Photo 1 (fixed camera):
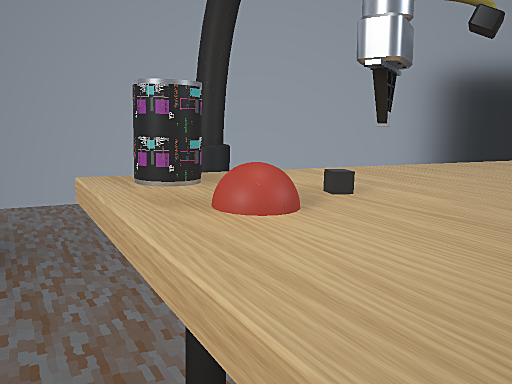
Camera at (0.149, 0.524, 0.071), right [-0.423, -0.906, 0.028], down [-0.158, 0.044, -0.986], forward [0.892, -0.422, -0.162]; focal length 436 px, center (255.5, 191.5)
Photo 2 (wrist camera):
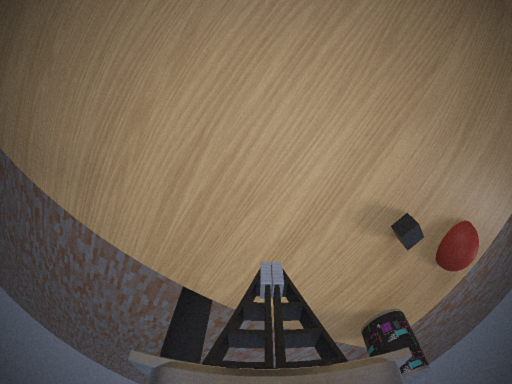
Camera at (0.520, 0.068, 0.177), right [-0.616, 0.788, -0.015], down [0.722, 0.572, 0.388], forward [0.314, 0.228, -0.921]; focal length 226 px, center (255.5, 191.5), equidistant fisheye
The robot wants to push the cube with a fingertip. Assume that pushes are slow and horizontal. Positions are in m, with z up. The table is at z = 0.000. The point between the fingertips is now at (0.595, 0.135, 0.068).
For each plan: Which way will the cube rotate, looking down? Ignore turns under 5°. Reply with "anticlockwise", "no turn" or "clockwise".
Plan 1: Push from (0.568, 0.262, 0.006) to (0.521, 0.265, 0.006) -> anticlockwise
